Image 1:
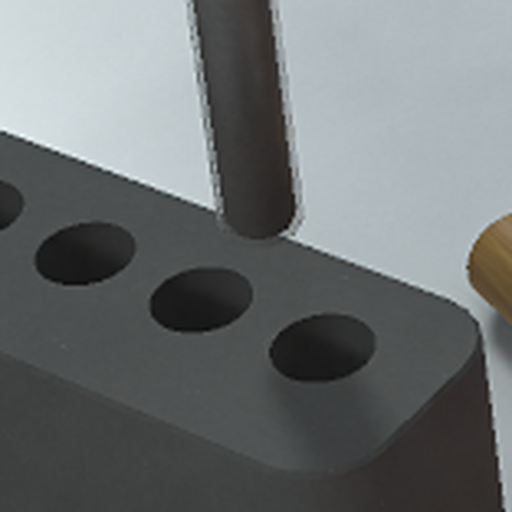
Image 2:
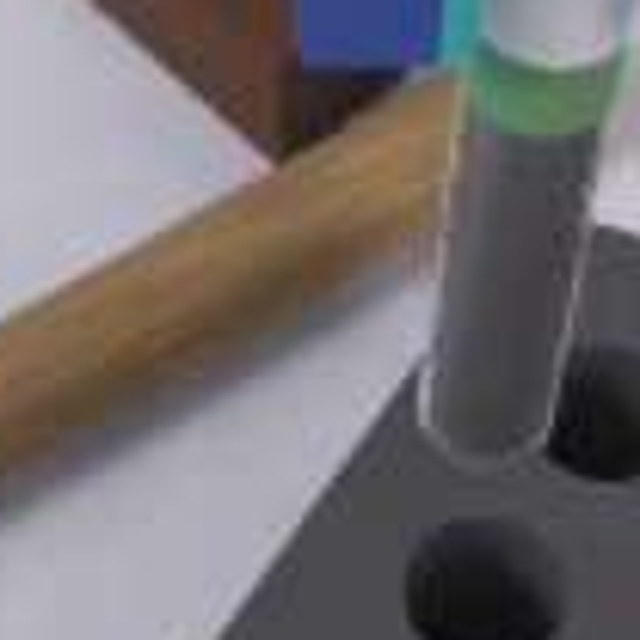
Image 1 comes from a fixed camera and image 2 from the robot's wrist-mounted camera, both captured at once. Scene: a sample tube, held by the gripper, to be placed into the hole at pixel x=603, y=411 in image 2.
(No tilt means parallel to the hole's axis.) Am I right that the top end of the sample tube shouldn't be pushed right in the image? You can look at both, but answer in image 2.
Yes
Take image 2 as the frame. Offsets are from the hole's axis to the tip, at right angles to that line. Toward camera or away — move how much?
8.2 mm away from the camera.
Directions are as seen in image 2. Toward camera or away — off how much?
8.2 mm toward the camera.
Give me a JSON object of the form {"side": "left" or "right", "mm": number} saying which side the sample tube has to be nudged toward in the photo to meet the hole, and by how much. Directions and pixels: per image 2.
{"side": "right", "mm": 8.7}
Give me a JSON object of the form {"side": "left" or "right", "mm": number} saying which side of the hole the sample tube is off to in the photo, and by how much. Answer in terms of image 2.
{"side": "left", "mm": 8.7}
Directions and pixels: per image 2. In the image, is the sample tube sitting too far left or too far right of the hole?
Left
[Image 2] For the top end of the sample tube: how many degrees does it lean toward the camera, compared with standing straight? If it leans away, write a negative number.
-2.4°
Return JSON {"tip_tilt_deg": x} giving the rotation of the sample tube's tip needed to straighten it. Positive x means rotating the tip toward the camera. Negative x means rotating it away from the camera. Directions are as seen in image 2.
{"tip_tilt_deg": -2.4}
